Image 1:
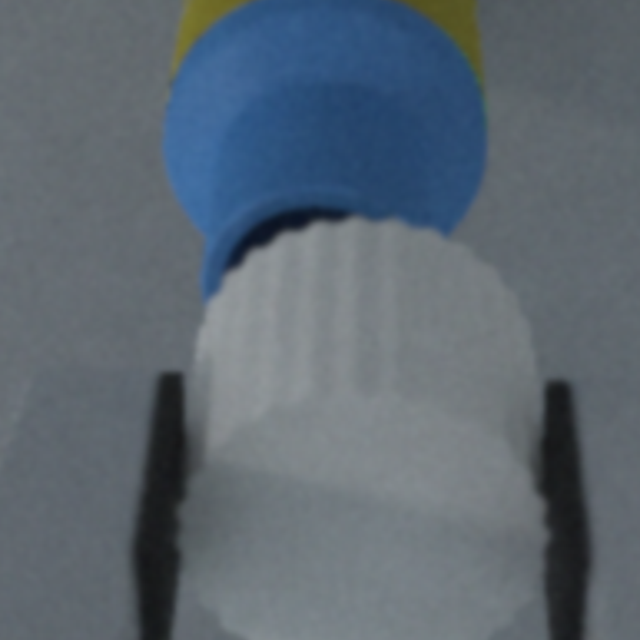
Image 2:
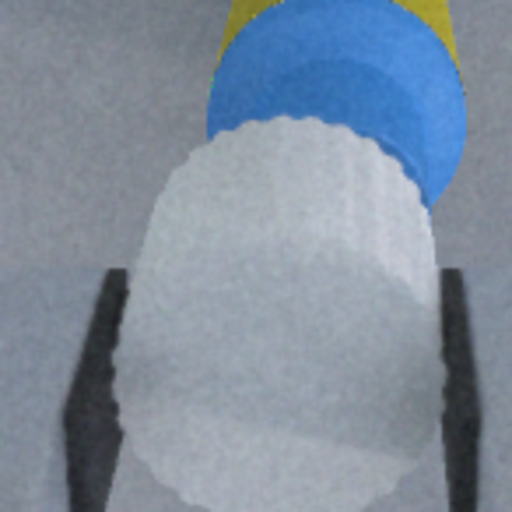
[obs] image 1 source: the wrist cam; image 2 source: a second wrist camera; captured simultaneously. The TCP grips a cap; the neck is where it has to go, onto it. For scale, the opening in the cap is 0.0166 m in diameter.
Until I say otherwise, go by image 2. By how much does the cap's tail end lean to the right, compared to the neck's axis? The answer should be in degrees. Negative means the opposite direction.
0
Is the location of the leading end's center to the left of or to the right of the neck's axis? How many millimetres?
left, 3.2 mm
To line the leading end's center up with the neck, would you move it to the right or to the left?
right
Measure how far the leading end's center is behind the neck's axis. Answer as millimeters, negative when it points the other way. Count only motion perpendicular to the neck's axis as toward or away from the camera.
-0.4
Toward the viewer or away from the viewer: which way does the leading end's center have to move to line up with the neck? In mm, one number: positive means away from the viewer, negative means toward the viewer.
+0.4
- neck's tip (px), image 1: (318, 287)
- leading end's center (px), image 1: (364, 357)
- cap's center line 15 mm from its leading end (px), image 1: (362, 511)
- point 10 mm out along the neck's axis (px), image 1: (313, 378)
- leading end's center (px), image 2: (290, 248)
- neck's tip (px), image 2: (334, 214)
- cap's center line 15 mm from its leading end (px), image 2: (281, 360)
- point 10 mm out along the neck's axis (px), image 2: (332, 278)
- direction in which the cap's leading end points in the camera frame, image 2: [0.00, -0.25, 0.97]
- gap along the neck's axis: 6.8 mm
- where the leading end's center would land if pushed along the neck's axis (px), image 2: (294, 207)
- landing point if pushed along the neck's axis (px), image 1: (365, 296)
